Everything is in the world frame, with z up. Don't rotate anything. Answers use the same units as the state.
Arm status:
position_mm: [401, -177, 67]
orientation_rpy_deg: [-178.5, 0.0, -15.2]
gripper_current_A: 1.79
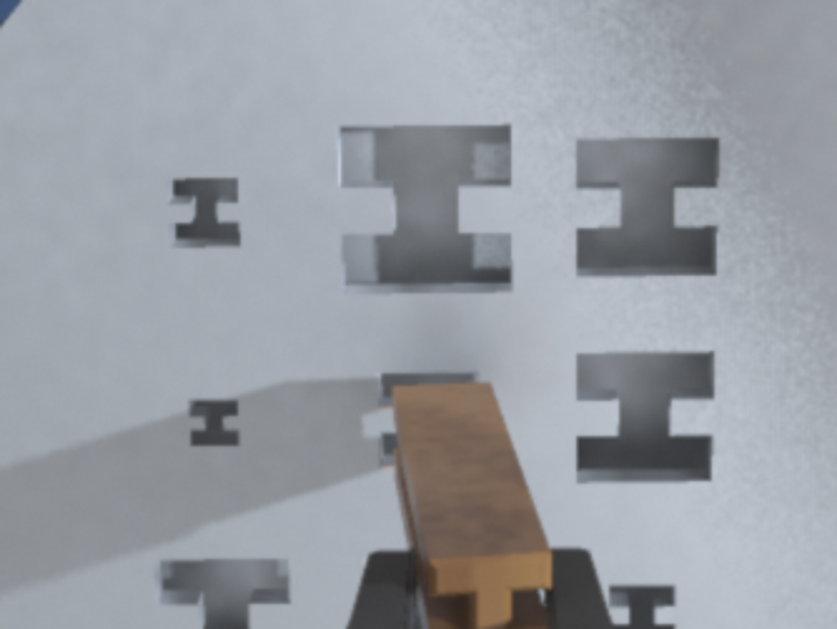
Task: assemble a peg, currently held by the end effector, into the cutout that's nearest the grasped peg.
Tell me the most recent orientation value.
[-178.5, 0.0, -15.2]
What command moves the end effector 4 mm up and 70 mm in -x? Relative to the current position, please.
[-70, 0, 4]
